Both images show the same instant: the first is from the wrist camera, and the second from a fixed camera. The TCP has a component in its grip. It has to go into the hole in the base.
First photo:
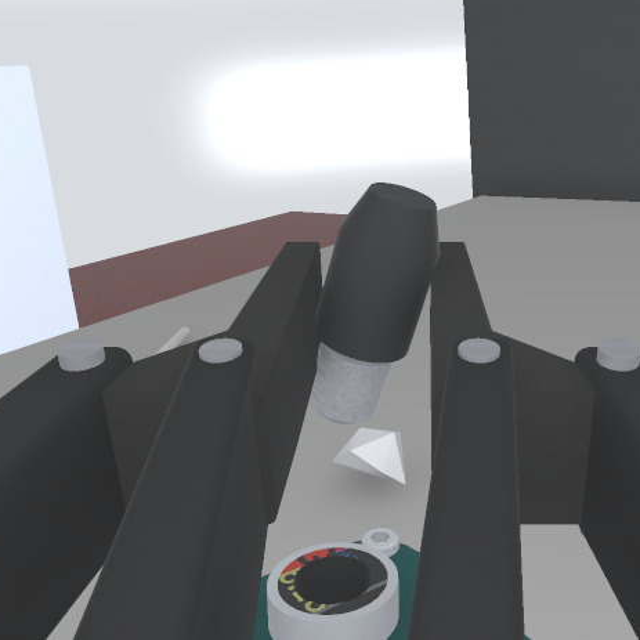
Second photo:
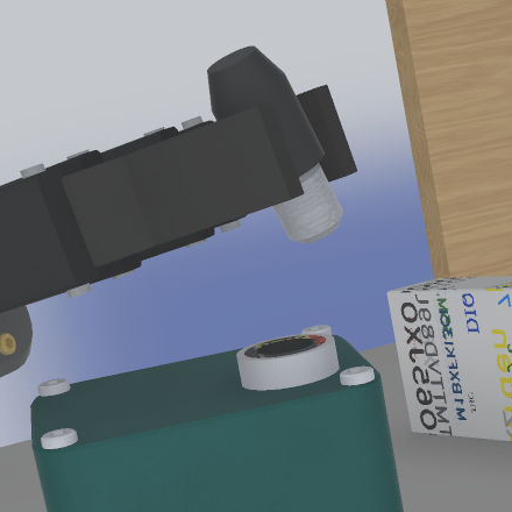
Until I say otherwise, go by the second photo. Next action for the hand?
Tilt the component's rear end 17° right and 10° away from the camera, pivoting on its leading end. Move the component 11 mm left and 6 mm away from the camera. Then guide it straight in.
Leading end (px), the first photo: (339, 409)
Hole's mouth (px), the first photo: (333, 579)
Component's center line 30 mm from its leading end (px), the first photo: (388, 244)
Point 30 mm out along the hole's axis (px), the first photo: (327, 394)
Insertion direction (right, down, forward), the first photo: [0.00, 0.98, 0.20]
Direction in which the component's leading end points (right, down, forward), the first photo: [-0.29, 0.89, 0.36]
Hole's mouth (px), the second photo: (285, 346)
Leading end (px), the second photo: (319, 232)
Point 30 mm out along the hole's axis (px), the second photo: (258, 200)
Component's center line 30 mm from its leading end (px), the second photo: (250, 96)
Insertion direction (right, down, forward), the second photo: [0.16, 0.95, 0.26]
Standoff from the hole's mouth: 23 mm
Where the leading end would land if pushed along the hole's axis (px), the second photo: (339, 343)
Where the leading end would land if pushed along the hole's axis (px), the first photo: (342, 534)
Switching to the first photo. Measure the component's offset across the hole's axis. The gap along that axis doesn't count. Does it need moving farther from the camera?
No.
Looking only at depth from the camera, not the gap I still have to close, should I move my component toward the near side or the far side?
Toward the near side.
